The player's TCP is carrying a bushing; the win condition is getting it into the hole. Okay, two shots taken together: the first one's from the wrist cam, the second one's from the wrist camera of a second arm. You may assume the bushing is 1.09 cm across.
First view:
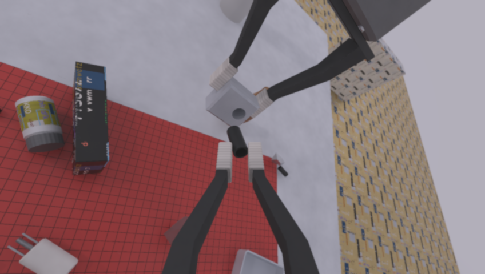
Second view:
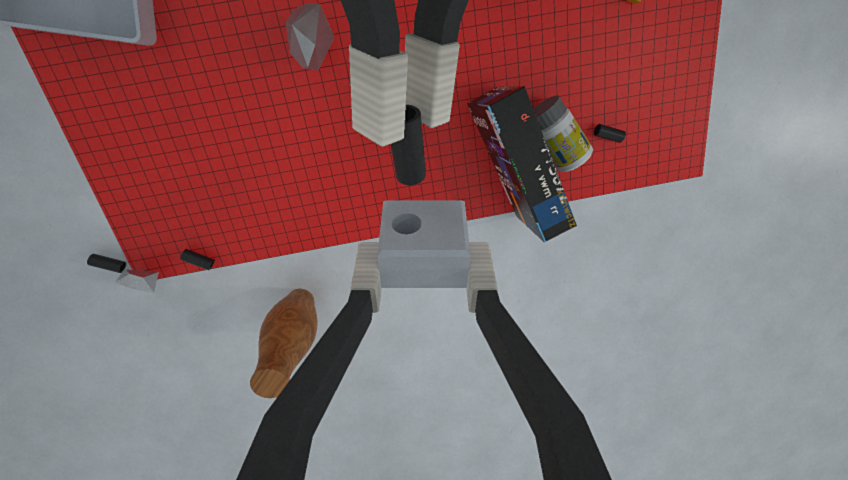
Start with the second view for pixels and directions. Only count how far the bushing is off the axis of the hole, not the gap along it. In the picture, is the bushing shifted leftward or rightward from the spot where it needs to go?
It's shifted rightward.
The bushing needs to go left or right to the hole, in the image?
Left
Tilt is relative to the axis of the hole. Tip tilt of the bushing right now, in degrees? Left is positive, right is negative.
-4°
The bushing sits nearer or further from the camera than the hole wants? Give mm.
Further, 6.8 mm.
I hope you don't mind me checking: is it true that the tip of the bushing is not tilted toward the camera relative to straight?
Yes
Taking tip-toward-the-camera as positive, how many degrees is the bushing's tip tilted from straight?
-5 degrees
